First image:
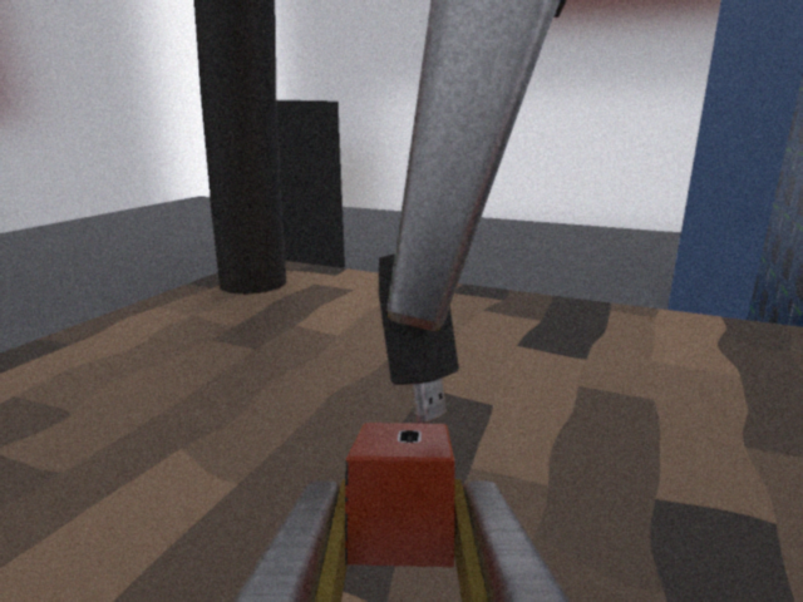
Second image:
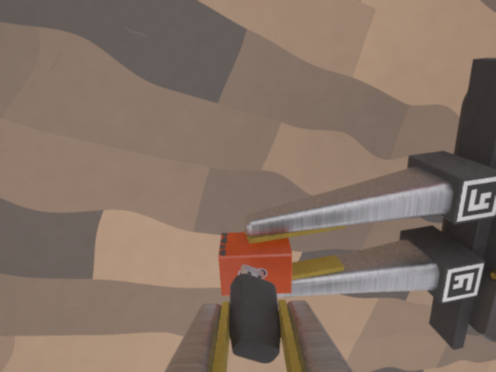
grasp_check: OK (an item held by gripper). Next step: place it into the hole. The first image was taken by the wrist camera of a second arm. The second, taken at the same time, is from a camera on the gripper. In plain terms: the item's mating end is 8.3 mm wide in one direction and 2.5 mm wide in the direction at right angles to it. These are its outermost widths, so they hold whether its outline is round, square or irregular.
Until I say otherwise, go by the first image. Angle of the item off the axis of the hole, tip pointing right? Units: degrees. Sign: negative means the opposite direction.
9
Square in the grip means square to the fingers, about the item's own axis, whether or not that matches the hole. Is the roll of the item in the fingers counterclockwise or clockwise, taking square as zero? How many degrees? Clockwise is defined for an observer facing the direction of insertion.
Clockwise, 29°
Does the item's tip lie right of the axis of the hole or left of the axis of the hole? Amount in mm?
Right, 4 mm
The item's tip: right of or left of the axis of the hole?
Right
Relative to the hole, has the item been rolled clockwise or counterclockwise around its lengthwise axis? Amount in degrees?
Clockwise, 29°
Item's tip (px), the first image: (432,417)
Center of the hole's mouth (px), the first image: (409,436)
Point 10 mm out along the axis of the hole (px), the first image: (409,378)
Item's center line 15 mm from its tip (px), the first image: (419,331)
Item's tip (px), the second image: (252,269)
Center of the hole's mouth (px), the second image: (252,273)
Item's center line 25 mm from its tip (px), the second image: (255,339)
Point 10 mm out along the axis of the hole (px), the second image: (253,293)
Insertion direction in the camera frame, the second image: [-0.01, -0.37, 0.93]
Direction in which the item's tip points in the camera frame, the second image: [-0.02, -0.50, 0.86]
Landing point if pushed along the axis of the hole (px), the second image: (252,263)
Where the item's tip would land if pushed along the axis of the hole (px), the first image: (432,436)
